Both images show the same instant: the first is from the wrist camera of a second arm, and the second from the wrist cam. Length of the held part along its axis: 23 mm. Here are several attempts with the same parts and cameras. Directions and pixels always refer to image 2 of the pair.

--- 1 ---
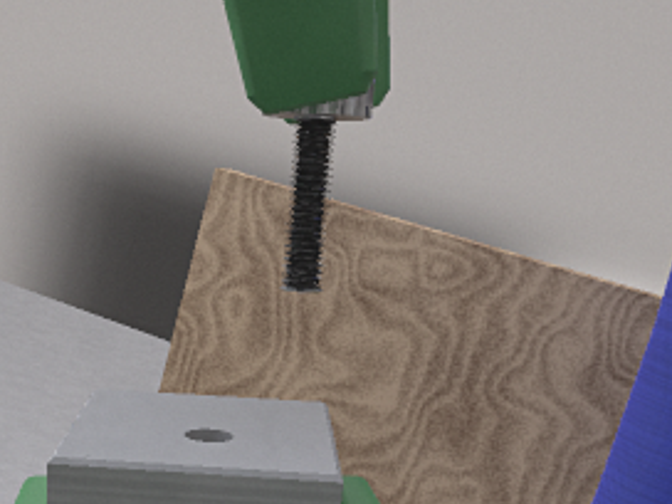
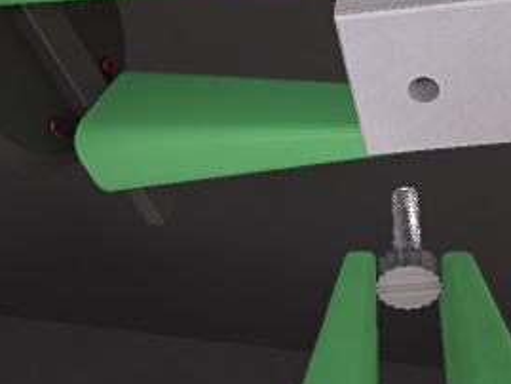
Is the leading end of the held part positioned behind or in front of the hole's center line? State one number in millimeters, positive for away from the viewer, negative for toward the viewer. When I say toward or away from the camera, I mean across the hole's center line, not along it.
+10.3

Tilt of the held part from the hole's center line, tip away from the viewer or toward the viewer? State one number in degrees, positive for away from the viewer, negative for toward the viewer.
0

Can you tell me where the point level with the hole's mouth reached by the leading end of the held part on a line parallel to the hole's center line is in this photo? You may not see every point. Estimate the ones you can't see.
(408, 130)

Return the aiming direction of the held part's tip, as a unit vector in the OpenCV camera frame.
[-0.02, -0.79, 0.62]

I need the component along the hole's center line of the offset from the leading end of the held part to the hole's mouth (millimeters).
19.0 mm

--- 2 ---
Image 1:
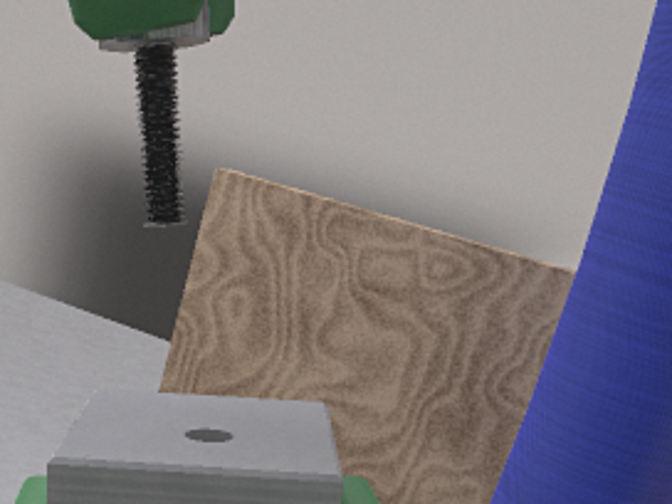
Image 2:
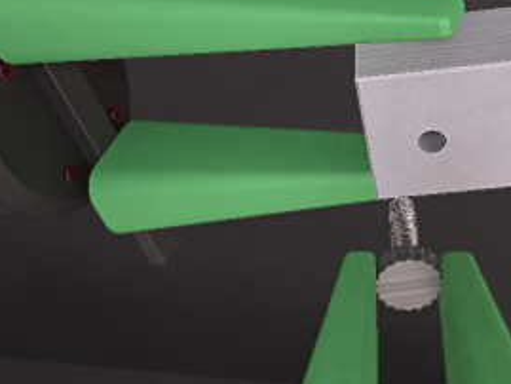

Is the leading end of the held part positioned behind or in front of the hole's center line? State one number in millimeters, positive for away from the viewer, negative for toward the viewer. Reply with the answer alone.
-5.7

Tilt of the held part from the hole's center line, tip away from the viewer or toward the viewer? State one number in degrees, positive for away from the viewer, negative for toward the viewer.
+6

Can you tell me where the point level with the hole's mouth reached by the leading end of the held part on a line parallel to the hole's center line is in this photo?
(398, 123)

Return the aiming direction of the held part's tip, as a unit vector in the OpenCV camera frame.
[-0.05, -0.69, 0.72]

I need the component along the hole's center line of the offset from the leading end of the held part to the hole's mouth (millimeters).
25.7 mm

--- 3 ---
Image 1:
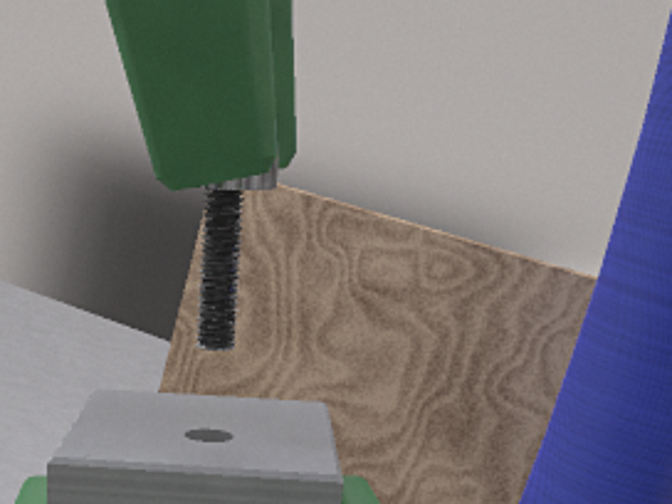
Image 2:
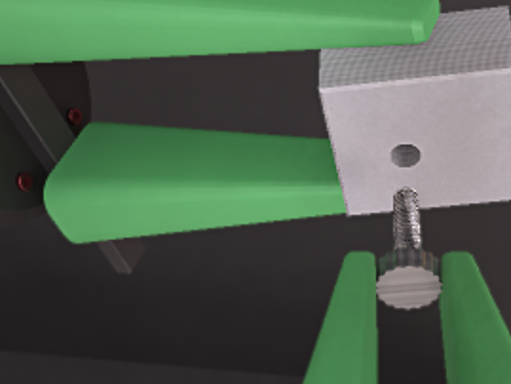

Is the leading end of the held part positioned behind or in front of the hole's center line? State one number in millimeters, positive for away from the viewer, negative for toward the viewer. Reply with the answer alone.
+0.1

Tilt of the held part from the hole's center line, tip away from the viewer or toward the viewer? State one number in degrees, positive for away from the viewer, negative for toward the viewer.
0

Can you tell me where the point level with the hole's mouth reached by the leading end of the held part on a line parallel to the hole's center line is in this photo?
(404, 156)

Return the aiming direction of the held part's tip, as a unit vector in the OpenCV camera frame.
[-0.01, -0.79, 0.62]

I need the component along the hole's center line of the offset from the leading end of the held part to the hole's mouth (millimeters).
11.2 mm

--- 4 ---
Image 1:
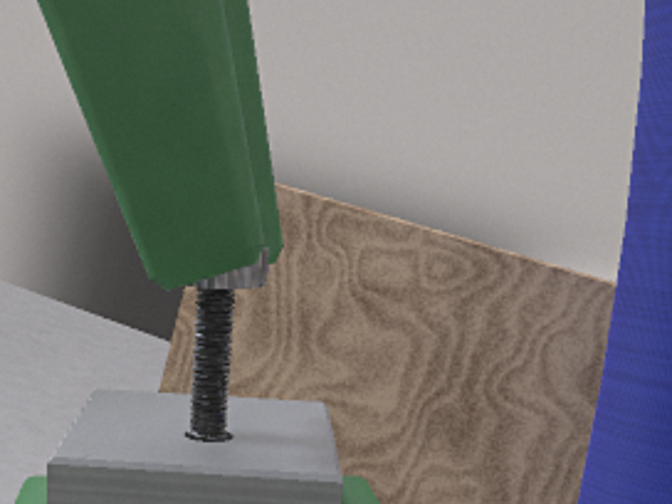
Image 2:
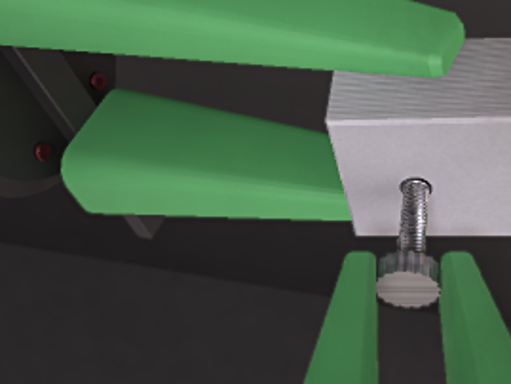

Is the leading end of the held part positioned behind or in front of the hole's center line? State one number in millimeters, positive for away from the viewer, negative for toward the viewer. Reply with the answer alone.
-0.3

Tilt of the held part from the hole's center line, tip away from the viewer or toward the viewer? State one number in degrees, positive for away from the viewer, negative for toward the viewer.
0

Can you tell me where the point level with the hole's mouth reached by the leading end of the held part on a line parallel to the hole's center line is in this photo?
(416, 187)

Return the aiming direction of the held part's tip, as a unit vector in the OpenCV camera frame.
[0.09, -0.86, 0.51]

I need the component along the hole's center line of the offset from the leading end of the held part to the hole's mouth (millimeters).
0.2 mm

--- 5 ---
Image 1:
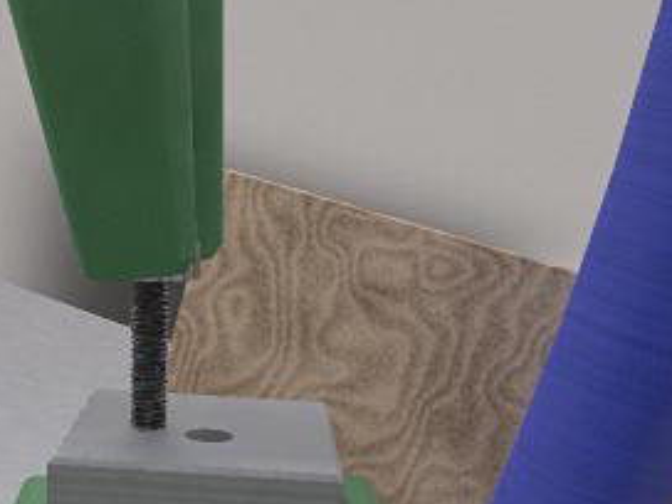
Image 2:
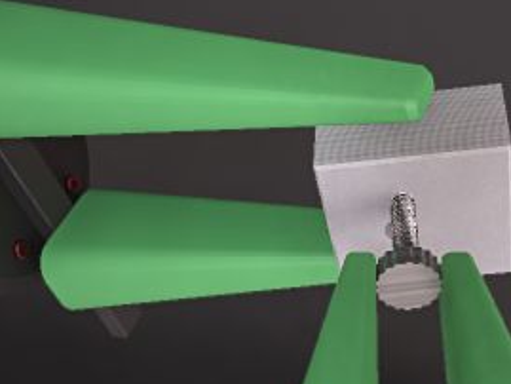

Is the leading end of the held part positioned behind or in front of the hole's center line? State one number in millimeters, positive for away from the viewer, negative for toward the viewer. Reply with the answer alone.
-7.9

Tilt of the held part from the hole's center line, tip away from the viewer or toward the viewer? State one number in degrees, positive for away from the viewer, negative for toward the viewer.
+2

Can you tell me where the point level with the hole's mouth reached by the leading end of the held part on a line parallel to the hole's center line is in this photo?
(402, 200)

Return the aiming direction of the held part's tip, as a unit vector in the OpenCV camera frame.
[-0.04, -0.74, 0.68]

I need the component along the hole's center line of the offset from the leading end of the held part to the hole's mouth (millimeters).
0.2 mm
